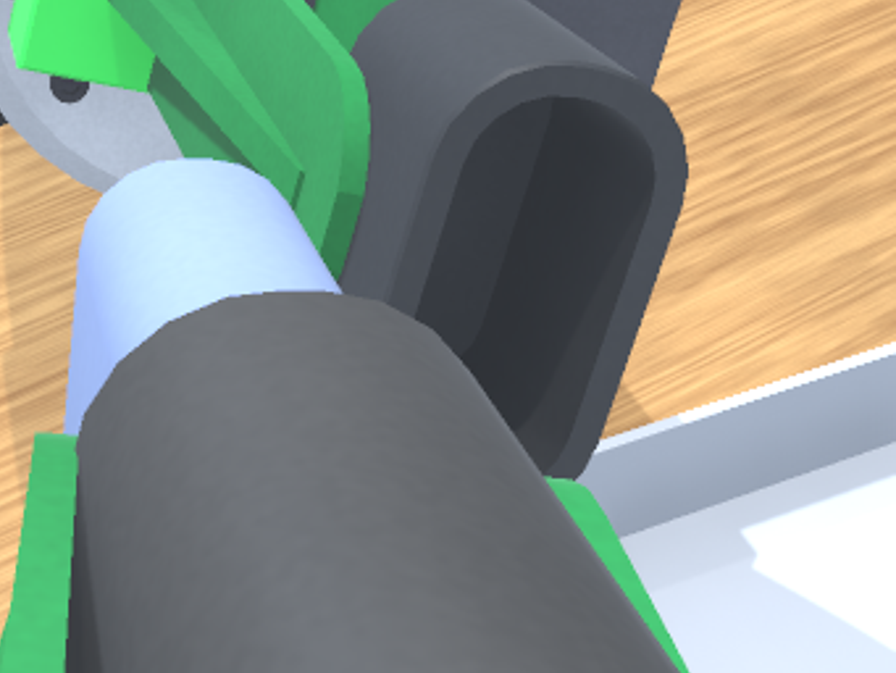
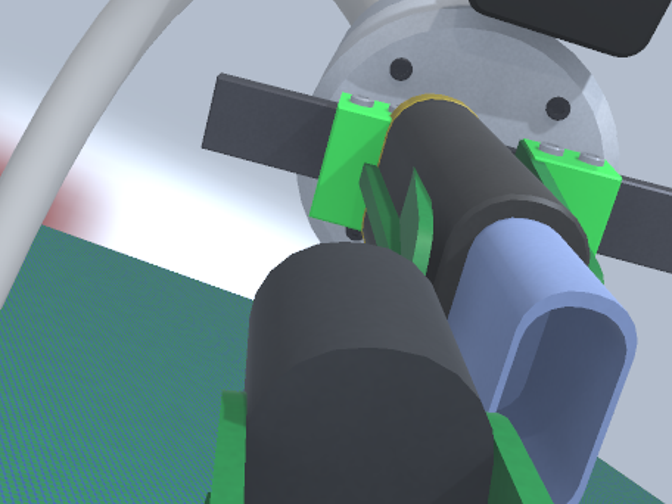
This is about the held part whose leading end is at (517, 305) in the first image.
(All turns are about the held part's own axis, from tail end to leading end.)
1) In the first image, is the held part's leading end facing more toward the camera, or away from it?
Toward

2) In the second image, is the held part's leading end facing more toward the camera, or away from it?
Away
